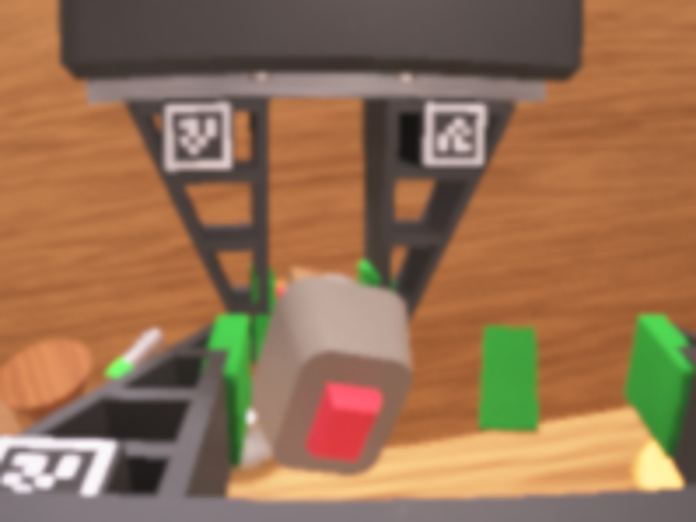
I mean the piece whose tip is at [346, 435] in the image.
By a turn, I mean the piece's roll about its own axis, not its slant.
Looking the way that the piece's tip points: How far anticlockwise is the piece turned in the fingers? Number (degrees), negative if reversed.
13.9
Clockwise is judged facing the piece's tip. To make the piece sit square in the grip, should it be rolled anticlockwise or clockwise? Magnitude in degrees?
anticlockwise, 13.9°
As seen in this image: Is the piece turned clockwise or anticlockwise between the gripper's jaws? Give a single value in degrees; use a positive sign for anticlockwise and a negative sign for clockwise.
-13.9
